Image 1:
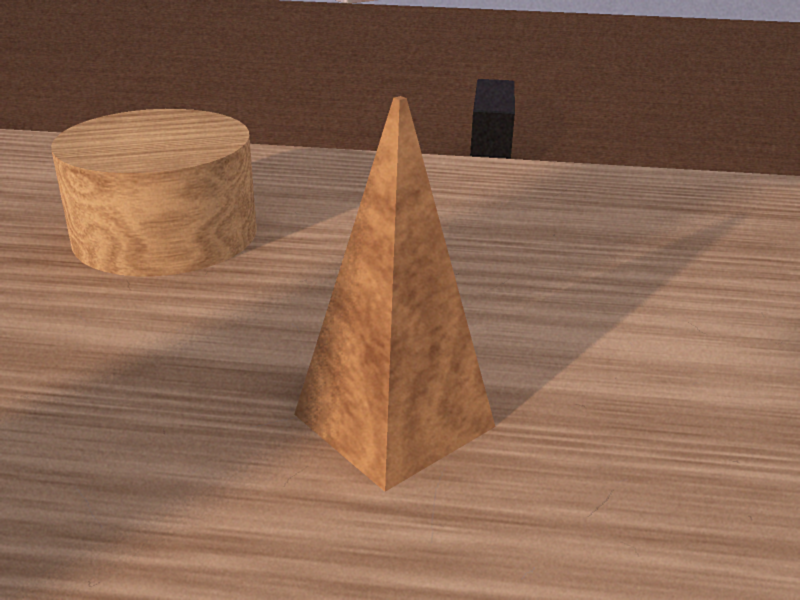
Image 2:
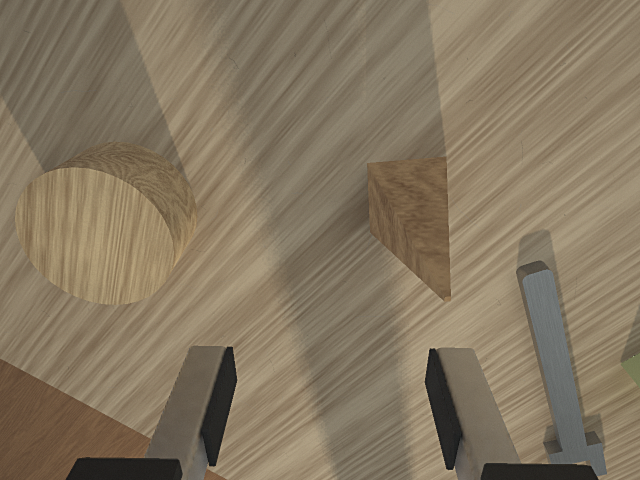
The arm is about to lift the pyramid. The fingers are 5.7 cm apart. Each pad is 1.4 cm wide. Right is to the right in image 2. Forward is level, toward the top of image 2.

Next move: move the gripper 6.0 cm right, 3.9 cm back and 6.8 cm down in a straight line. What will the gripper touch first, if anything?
Nothing
